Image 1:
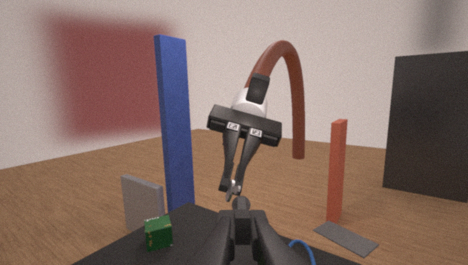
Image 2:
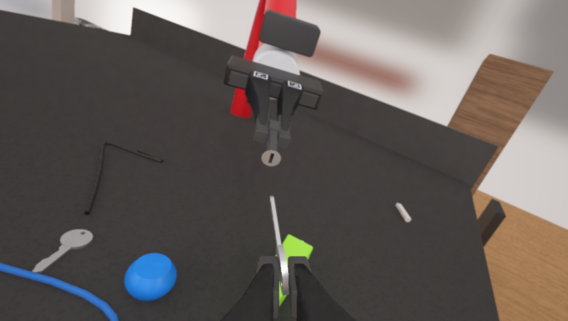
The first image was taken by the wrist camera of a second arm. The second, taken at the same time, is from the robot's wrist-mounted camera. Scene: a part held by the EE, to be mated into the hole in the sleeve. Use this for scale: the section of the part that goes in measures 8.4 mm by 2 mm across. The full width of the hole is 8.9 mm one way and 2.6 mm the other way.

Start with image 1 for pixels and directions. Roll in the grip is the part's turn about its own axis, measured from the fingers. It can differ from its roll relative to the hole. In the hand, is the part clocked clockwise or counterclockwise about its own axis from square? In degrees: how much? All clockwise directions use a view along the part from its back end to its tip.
Clockwise, 1 degree

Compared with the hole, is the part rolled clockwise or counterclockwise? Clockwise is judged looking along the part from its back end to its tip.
Counterclockwise

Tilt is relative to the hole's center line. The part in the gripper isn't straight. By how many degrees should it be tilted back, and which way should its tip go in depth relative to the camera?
14°, tip away from the camera

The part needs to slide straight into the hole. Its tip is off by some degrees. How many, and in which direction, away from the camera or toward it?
14 degrees, toward the camera.

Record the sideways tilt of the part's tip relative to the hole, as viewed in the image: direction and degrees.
Right, 14°

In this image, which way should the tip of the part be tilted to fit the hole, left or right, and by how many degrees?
Left, 14 degrees

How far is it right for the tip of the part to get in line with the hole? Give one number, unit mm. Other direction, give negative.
0.9
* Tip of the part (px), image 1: [239, 190]
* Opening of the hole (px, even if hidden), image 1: [241, 205]
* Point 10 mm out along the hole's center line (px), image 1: [240, 201]
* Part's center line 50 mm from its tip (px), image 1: [229, 190]
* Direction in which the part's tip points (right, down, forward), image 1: [0.22, -0.24, -0.95]
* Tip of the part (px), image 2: [271, 196]
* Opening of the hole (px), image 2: [271, 158]
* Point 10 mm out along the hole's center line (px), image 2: [270, 166]
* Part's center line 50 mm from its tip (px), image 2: [284, 279]
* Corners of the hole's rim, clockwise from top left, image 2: [271, 153], [274, 153], [271, 163], [268, 162]
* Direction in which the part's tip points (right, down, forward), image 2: [-0.16, -0.78, 0.61]
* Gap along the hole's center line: 43.9 mm
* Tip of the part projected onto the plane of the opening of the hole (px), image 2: [272, 157]
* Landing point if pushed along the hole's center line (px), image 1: [239, 203]

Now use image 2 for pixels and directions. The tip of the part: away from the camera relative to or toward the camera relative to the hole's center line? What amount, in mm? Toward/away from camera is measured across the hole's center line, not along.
Toward, 0.6 mm
